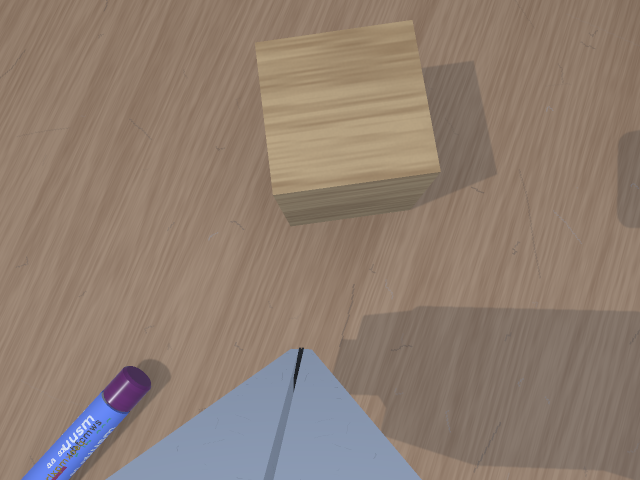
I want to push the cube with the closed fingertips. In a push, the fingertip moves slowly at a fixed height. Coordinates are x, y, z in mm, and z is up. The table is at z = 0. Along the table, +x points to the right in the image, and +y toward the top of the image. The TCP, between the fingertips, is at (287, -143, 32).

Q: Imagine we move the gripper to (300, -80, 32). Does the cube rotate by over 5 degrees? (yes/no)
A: no

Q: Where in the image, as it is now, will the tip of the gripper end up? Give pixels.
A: (341, 177)
